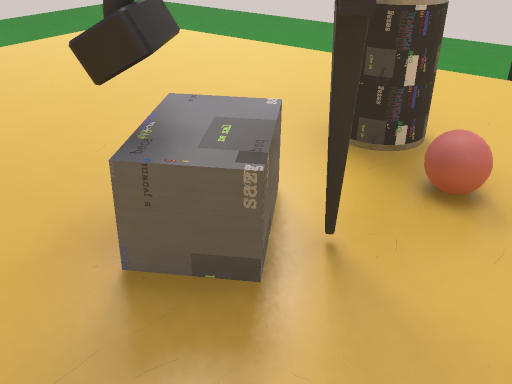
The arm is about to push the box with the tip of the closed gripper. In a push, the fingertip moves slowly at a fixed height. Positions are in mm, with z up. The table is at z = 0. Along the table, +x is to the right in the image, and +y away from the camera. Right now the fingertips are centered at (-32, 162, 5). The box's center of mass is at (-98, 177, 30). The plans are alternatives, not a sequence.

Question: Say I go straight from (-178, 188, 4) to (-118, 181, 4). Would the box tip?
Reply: No

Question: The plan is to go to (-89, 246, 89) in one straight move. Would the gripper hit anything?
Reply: Yes.

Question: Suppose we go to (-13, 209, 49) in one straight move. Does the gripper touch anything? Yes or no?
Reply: No

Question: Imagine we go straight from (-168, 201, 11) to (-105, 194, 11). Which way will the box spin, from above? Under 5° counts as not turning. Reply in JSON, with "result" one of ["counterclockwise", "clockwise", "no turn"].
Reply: {"result": "clockwise"}

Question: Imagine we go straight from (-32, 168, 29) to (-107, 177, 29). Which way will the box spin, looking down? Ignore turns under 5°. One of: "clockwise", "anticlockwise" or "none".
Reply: none

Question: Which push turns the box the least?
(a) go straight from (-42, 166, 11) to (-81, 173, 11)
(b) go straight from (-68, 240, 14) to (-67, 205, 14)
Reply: (a)

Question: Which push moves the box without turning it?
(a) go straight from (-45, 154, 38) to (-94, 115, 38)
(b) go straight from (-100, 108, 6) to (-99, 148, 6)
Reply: (b)

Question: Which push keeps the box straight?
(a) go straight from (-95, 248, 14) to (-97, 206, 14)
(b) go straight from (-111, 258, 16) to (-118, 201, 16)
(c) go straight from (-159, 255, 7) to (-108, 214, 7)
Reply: (a)

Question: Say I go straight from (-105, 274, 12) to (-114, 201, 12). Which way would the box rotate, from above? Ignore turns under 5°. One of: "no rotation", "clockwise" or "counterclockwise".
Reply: counterclockwise

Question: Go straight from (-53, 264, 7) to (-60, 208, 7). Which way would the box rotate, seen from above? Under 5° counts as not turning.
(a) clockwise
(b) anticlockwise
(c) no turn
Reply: a

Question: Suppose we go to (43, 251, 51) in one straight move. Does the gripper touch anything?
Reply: No.

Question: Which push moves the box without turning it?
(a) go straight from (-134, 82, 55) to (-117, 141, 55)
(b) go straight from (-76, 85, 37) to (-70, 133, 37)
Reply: (a)
